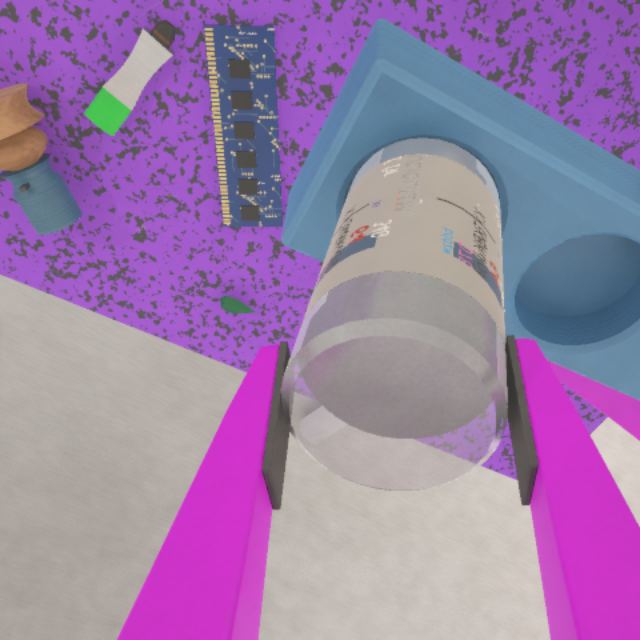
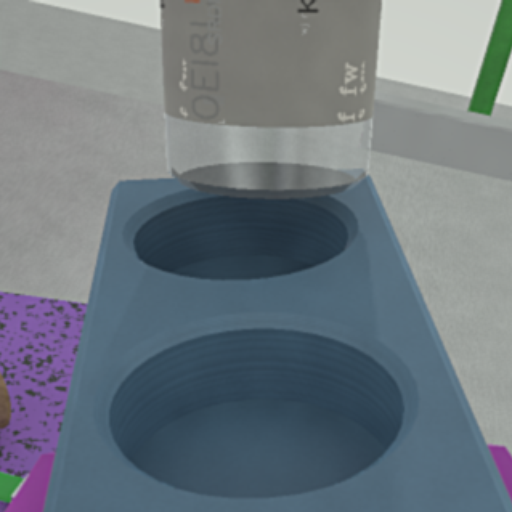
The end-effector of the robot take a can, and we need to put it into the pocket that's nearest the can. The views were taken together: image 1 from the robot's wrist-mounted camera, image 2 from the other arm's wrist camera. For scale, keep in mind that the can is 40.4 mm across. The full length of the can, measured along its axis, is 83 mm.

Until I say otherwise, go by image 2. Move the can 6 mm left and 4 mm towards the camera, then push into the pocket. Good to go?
No. Tilt the can's rear end 3 degrees left and 9 degrees towards the camera, pivoting on its leading end. Then make that move, and slide it straight in.
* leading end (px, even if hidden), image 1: (423, 211)
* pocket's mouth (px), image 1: (421, 217)
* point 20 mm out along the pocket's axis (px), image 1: (424, 260)
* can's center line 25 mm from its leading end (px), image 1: (415, 257)
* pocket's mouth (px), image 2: (240, 226)
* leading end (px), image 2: (267, 178)
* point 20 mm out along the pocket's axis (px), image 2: (235, 124)
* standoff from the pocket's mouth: 8 mm
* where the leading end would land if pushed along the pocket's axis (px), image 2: (268, 217)
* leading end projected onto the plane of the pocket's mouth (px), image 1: (421, 195)
